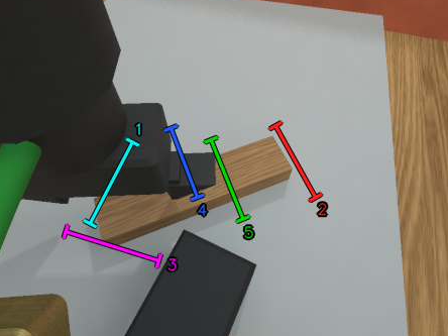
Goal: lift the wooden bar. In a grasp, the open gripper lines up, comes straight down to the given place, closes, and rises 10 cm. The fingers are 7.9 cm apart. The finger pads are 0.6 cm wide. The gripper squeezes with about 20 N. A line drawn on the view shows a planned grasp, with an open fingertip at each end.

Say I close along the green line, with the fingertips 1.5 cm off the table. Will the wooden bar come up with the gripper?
Yes
